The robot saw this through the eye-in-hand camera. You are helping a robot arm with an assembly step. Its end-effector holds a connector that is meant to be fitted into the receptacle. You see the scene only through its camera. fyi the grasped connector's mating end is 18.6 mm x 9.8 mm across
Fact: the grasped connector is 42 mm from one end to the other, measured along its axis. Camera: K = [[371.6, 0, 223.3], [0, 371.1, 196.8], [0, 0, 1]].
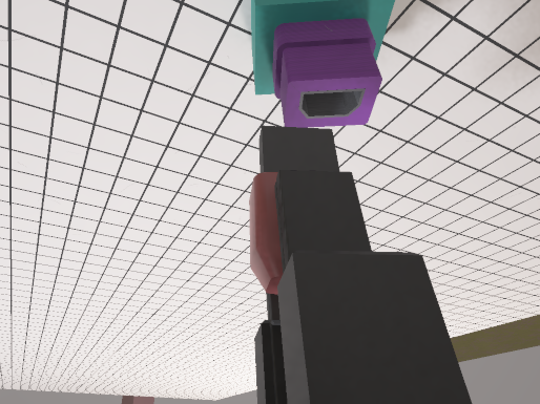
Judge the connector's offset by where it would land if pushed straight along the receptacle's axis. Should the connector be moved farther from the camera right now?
Yes
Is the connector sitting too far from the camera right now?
No
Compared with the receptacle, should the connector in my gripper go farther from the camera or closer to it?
It should go farther from the camera.
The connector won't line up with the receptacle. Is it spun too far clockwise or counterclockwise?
It's spun 6.6° too far clockwise.
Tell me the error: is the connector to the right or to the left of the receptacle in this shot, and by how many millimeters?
To the left, 12.5 millimeters
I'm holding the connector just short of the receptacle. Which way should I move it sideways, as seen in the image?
Right.
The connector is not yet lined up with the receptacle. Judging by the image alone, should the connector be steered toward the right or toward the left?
Toward the right
